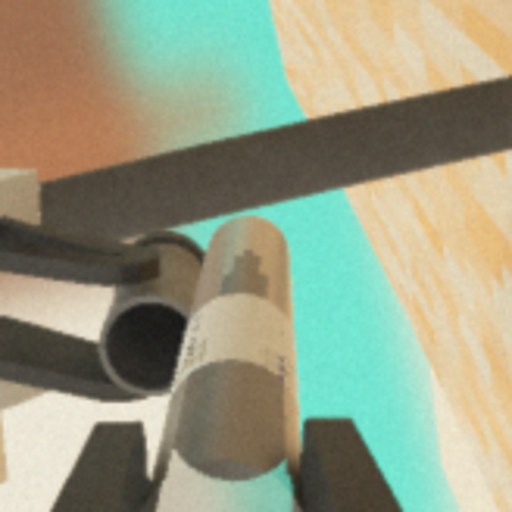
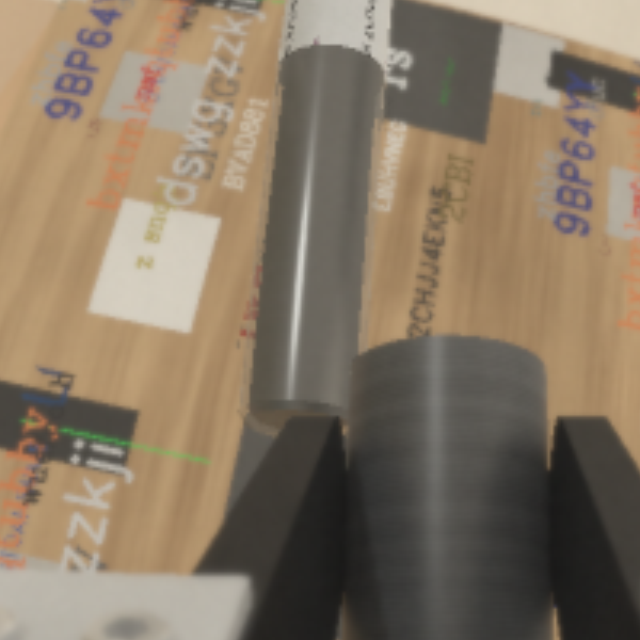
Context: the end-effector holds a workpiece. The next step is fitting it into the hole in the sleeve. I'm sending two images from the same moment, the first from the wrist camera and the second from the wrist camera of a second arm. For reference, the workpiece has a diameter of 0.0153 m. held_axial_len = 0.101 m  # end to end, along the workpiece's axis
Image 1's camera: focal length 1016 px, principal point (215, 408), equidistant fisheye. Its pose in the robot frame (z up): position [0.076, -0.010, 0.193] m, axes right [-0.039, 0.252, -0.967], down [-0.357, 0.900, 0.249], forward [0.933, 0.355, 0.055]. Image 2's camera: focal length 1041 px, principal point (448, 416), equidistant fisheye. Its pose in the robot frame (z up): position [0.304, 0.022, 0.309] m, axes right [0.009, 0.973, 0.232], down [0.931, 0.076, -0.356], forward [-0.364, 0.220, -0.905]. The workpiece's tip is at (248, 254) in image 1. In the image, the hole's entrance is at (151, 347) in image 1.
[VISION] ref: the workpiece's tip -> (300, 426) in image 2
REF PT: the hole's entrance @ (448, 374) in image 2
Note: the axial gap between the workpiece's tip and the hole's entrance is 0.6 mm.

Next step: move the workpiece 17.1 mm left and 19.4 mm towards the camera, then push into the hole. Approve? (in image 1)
No. That move goes the wrong way. Tilt the workpiece's rear end 3 deg right and 2 deg towards the camera, pivoting on its tip. Move the workpiece 17.1 mm left and 19.4 mm away from the camera. Then push it straight in.
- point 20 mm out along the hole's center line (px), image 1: (144, 383)
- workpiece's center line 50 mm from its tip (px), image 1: (239, 345)
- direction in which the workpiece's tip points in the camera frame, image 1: [0.05, -0.40, 0.92]
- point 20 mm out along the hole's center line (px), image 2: (448, 207)
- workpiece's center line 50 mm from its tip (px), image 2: (330, 79)
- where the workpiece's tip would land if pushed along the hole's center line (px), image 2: (300, 430)
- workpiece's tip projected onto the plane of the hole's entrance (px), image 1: (248, 253)
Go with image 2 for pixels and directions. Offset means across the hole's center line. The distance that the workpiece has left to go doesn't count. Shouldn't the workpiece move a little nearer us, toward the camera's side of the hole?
Yes
